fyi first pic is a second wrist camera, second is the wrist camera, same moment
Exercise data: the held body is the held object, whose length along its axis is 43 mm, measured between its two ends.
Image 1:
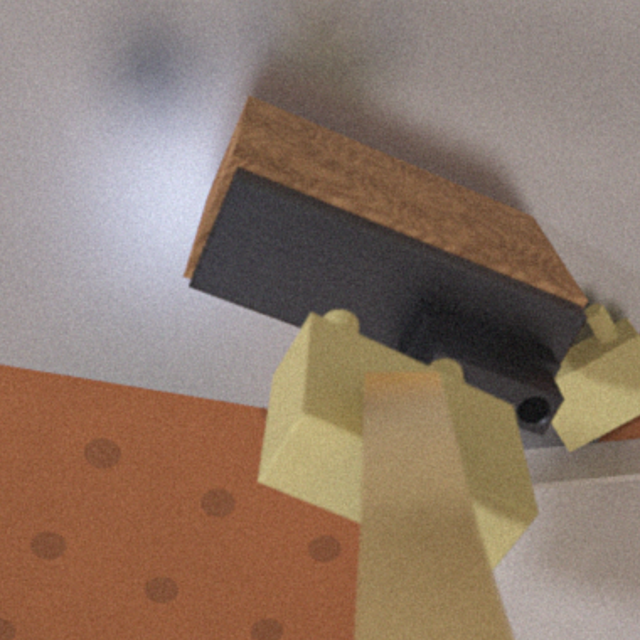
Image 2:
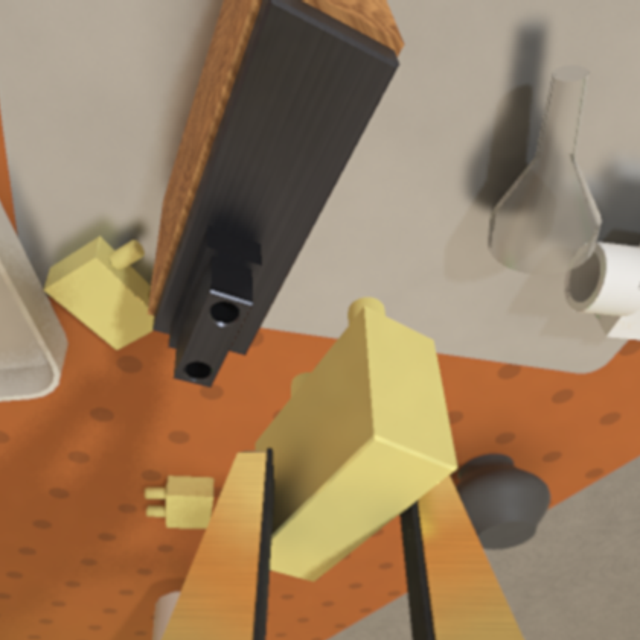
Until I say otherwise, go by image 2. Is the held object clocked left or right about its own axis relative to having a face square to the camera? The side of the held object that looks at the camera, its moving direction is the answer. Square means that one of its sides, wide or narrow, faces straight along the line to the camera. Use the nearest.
right
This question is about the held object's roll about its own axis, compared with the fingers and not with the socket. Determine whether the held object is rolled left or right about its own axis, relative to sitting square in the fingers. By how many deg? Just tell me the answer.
29° right
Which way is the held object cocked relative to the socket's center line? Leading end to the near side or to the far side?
far side
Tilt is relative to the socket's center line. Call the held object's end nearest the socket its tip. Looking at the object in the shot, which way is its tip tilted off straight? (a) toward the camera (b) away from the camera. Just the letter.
b
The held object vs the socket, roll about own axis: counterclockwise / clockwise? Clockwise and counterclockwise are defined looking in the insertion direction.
clockwise
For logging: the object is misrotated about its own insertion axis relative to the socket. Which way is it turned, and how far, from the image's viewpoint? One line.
clockwise 5 degrees
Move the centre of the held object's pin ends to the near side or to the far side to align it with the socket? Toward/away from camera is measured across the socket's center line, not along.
far side
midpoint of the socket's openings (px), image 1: (491, 396)
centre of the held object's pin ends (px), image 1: (392, 349)
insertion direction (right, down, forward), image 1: [-0.10, -0.38, 0.92]
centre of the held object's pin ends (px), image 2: (335, 348)
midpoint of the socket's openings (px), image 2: (210, 344)
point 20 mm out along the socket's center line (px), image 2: (208, 400)
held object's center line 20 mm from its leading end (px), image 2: (336, 419)
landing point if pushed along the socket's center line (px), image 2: (322, 259)
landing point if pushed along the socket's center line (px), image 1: (381, 285)
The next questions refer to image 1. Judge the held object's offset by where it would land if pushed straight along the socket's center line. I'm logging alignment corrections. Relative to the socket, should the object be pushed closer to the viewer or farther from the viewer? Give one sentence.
It should be pushed farther from the viewer.
